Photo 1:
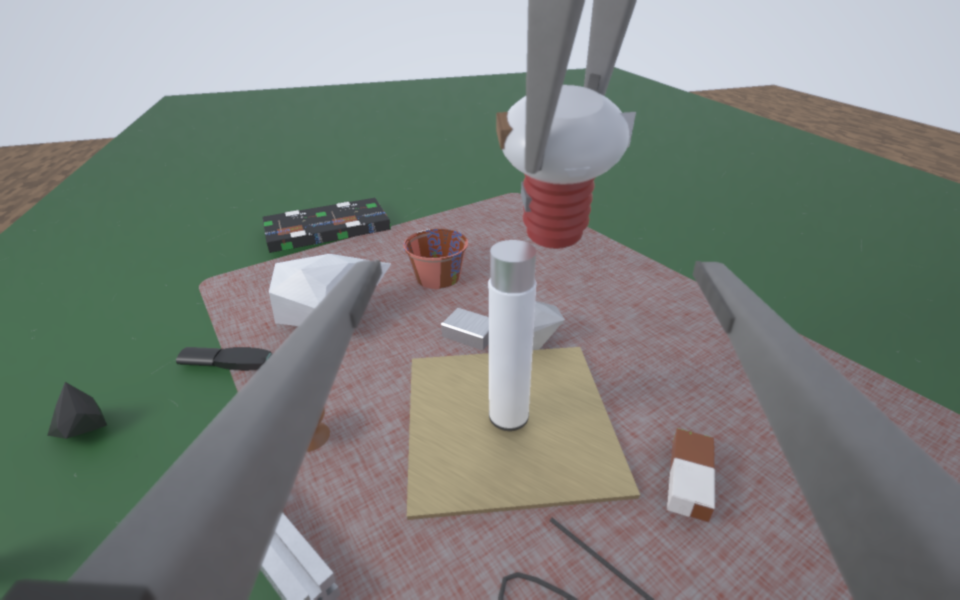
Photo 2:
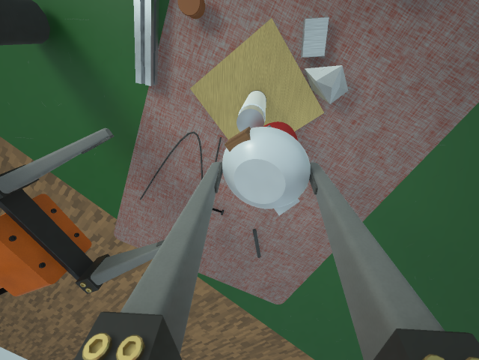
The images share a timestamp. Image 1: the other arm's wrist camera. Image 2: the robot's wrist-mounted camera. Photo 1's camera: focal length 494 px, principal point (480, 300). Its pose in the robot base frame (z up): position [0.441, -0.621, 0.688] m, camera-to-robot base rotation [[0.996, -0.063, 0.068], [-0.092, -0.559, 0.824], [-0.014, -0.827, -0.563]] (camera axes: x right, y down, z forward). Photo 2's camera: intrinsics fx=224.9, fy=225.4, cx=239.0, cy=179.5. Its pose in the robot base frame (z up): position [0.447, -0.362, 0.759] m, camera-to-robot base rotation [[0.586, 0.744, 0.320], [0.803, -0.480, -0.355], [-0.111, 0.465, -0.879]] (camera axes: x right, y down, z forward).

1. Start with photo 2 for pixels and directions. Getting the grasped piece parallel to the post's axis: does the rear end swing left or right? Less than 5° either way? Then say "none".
Right
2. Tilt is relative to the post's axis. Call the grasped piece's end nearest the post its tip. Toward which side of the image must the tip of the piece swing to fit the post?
Left
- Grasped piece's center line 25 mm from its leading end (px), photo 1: (558, 191)
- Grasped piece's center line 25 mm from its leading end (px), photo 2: (272, 150)
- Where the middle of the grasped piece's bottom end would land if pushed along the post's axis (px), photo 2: (277, 137)
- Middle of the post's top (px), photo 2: (250, 122)
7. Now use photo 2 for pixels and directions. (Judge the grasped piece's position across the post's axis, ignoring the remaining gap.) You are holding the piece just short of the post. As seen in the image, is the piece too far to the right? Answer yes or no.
Yes
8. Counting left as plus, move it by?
24.3 mm
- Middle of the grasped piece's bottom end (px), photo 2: (278, 138)
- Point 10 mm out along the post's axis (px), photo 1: (513, 233)
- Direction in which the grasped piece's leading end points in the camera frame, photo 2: [0.30, -0.52, 0.80]
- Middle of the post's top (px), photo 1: (513, 250)
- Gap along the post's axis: 3.6 mm
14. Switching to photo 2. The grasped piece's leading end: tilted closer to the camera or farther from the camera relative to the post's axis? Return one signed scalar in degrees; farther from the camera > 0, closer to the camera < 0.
-5
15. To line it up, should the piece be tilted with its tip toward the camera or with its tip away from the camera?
Tilt it 5° with its tip away from the camera.
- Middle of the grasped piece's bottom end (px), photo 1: (554, 230)
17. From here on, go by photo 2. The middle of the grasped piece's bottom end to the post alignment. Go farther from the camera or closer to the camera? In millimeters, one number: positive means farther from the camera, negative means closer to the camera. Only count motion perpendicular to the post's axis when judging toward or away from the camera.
-11.9
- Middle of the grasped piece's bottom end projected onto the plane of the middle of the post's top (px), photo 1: (554, 236)
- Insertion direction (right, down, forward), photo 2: [0.11, -0.46, 0.88]
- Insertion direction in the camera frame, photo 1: [0.01, 0.83, 0.56]
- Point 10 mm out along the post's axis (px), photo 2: (249, 125)
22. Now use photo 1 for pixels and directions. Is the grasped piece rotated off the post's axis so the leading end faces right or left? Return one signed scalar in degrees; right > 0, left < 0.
0
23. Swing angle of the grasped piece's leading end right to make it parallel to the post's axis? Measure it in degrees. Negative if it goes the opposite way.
0
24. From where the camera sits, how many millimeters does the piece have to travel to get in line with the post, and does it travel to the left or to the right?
20.8 mm, to the left
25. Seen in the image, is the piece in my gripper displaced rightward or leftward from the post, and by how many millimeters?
Rightward, 20.8 mm
